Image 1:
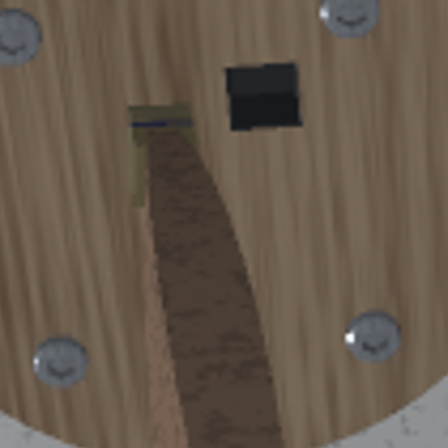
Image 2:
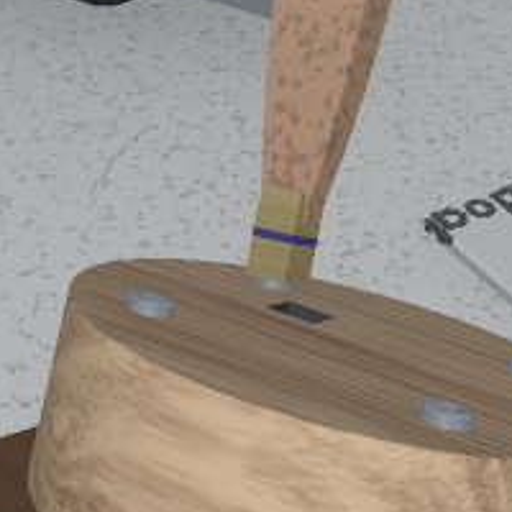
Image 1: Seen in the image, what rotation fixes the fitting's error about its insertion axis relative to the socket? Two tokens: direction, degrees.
anticlockwise 7
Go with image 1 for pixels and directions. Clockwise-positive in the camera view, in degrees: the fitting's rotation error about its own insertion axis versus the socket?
7°
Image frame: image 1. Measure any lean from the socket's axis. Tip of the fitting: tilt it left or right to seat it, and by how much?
Right by 6°
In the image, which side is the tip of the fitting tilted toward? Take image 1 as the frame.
Left
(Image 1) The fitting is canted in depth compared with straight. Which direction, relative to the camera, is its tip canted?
Away from the camera
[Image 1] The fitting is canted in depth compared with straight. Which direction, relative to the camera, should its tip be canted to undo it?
Toward the camera
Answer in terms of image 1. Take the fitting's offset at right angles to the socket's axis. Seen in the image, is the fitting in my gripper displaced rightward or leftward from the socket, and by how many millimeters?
Leftward, 8.3 mm
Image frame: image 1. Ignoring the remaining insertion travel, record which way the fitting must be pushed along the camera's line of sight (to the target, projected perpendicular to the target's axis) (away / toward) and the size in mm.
Toward, 1.0 mm
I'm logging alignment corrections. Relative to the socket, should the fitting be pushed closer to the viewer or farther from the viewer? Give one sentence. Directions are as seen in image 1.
It should be pushed closer to the viewer.
